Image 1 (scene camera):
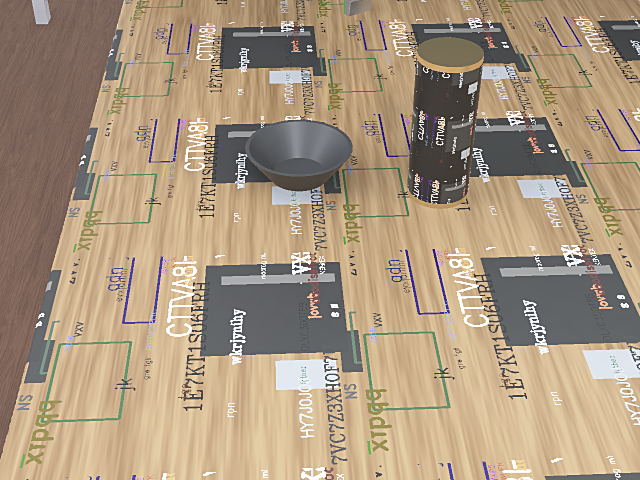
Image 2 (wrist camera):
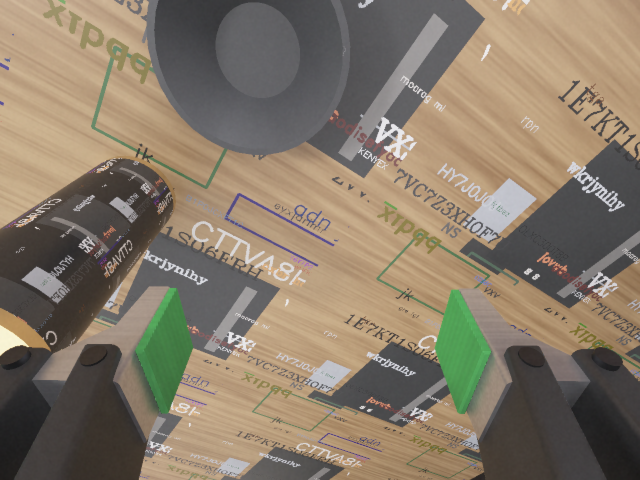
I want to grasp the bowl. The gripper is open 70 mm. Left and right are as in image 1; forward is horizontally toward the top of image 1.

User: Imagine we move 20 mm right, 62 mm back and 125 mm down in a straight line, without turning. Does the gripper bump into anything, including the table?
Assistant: Yes.
